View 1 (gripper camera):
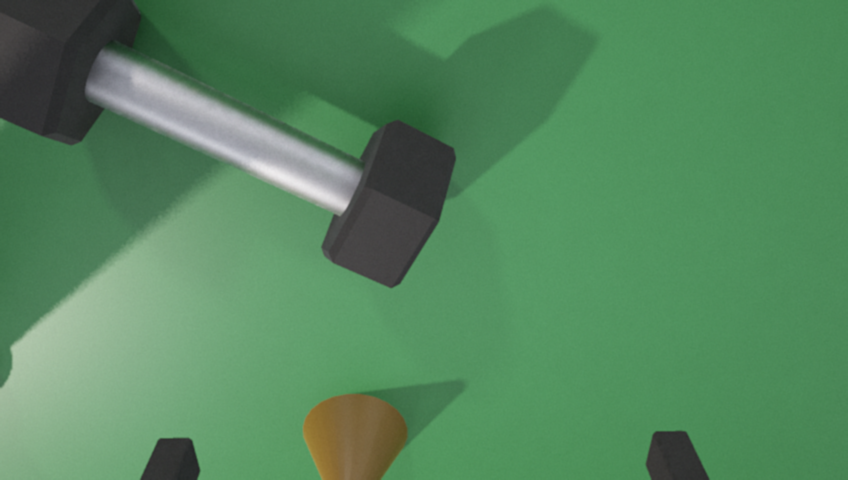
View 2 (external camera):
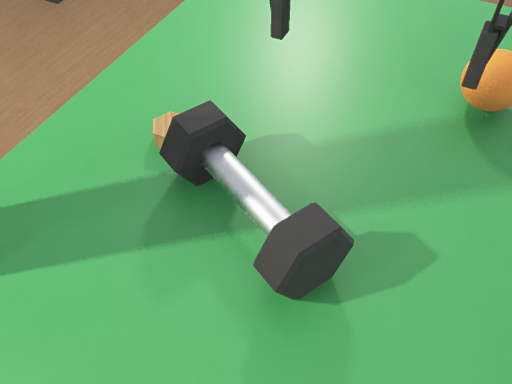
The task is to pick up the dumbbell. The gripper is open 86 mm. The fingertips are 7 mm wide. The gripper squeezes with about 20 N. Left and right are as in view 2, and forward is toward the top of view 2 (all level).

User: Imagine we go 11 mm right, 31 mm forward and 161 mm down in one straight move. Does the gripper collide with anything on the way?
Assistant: No.
